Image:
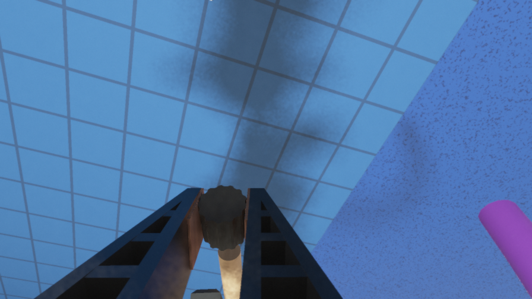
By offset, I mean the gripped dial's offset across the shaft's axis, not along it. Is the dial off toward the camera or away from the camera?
toward the camera
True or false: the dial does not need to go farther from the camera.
False
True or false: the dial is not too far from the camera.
True
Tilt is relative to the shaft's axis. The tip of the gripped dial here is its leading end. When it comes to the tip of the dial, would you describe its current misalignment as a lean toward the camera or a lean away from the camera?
Away
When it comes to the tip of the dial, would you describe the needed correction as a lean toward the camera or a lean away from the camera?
Toward
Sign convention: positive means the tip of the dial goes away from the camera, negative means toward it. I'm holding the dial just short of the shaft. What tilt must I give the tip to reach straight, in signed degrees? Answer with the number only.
-3.4
